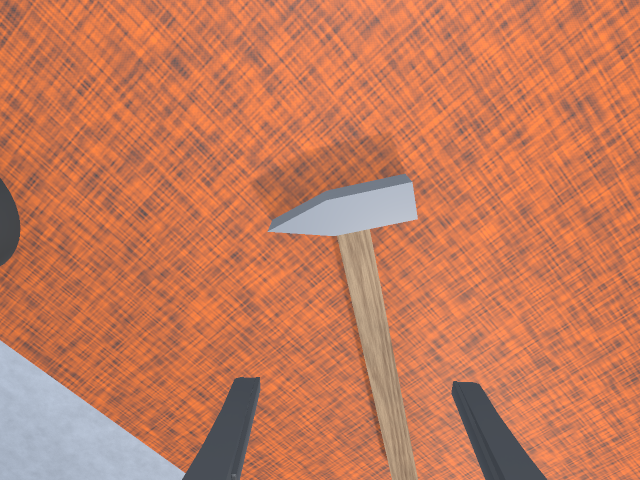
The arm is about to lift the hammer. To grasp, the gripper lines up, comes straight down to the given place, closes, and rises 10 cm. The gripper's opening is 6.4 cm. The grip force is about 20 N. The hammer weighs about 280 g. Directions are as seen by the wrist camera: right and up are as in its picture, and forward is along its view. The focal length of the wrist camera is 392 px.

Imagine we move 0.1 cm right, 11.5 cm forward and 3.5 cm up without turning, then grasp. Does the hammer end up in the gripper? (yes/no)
yes

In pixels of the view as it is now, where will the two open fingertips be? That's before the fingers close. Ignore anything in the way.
(289, 260) and (391, 261)

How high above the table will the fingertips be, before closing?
0.6 cm

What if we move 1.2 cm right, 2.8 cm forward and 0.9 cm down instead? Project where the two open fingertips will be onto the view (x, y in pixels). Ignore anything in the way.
(300, 379) and (458, 383)

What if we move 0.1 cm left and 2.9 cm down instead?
(258, 468) and (450, 473)
